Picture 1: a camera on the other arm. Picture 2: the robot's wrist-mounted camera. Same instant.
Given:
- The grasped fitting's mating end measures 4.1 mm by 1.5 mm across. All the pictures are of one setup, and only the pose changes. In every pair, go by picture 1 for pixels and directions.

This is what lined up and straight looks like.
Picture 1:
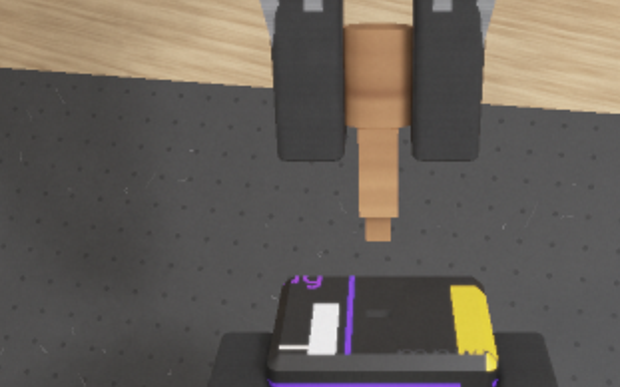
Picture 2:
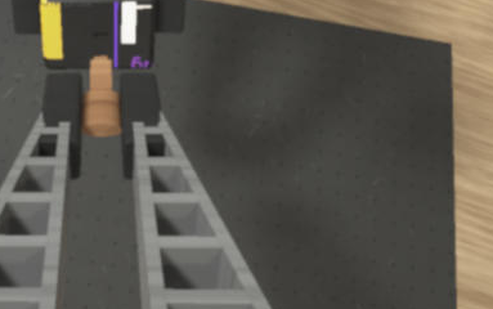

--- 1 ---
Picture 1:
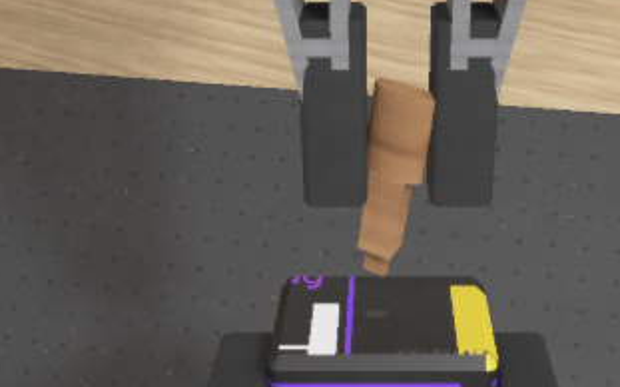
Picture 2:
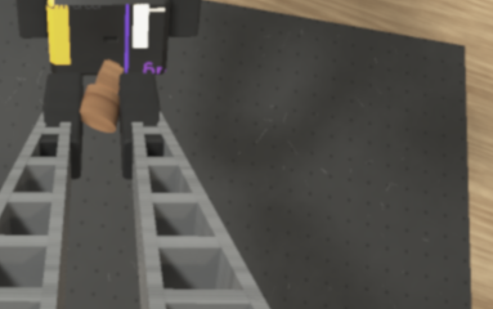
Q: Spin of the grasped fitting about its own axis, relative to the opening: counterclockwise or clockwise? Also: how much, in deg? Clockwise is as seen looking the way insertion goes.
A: 24° clockwise

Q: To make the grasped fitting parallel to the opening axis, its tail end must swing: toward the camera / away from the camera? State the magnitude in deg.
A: 7° away

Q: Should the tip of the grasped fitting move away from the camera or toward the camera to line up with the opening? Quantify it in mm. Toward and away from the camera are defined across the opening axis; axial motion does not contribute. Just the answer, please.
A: 5.6 mm toward

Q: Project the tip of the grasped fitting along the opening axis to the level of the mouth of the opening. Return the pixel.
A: (375, 296)

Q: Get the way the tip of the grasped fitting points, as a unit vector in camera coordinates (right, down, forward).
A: [-0.14, 0.80, 0.59]

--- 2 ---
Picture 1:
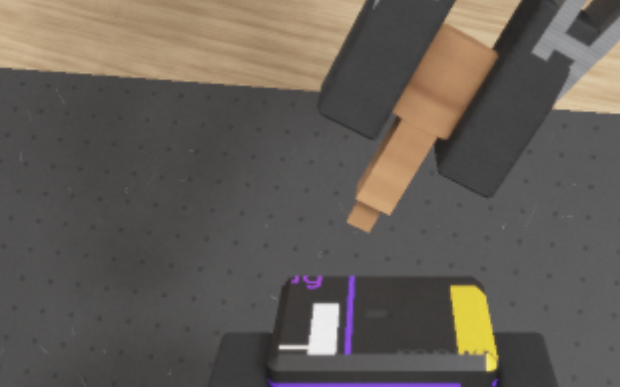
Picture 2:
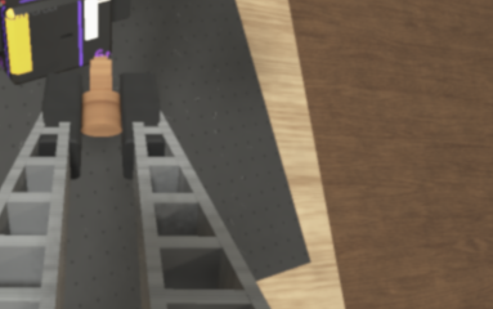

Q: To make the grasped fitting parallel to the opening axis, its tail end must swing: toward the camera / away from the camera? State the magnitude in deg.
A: 1° away

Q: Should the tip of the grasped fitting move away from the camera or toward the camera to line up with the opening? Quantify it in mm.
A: 0.0 mm

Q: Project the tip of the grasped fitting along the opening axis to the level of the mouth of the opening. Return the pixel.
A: (359, 313)

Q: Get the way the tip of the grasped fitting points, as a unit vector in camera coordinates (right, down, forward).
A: [-0.48, 0.76, 0.44]

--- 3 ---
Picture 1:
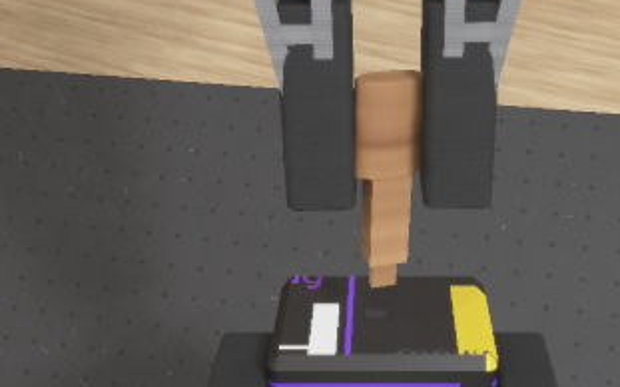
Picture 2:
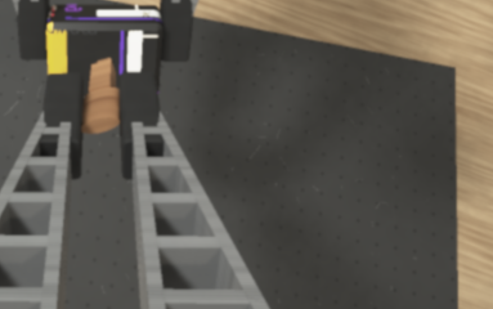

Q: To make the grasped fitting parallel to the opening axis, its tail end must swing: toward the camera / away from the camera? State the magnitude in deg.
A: 3° away

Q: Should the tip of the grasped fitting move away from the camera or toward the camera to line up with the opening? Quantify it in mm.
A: 6.8 mm away

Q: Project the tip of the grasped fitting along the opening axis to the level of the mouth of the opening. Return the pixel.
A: (382, 335)

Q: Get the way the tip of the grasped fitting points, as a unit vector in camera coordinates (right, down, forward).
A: [-0.03, 0.84, 0.54]

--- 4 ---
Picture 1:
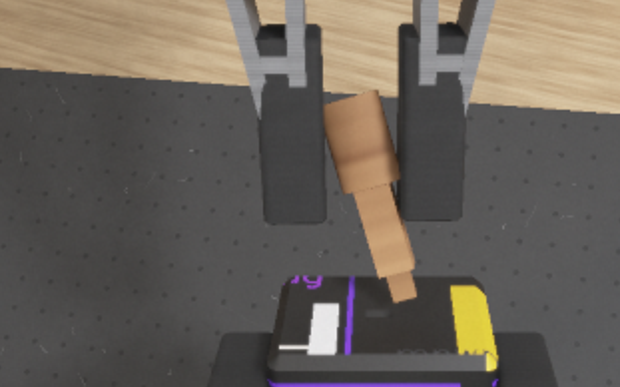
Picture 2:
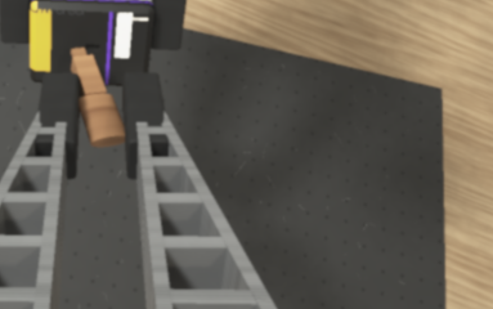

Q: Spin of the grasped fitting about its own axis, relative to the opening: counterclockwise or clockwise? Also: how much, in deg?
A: 3° clockwise

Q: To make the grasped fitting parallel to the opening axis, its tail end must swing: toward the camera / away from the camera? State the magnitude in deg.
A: 17° toward

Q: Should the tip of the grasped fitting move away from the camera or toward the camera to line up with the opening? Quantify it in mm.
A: 0.6 mm away

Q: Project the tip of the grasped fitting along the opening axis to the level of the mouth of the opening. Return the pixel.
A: (405, 315)

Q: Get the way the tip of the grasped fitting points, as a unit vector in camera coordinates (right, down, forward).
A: [0.28, 0.94, 0.21]
